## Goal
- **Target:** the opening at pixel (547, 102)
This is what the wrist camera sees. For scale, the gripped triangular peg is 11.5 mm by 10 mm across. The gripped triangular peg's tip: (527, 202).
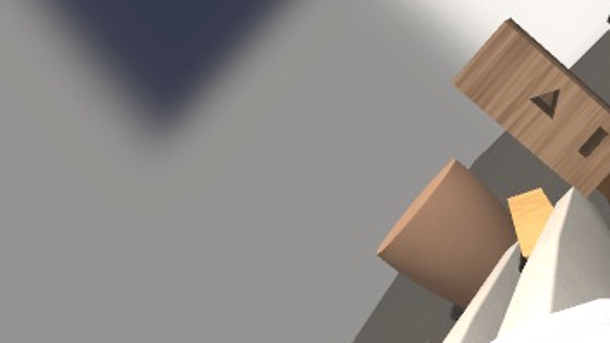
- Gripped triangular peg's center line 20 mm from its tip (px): (532, 215)
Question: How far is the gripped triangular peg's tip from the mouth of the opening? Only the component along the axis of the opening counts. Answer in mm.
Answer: Unclear when looking along the axis: about 27 to 51 mm. A side view would help.
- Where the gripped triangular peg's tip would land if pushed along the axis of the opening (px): (527, 169)
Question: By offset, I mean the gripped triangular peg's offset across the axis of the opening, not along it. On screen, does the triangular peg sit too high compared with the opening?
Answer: No
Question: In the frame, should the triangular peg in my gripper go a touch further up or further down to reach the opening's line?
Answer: up
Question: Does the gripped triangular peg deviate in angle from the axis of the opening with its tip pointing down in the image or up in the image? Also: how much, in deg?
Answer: 8° down
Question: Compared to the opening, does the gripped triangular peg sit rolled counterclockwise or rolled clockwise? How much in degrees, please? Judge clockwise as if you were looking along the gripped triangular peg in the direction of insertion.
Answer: 1° clockwise
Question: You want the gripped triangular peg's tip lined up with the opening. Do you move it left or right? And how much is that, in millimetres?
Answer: 8.0 mm right
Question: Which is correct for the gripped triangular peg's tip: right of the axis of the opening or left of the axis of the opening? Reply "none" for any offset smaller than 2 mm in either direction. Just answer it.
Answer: Left
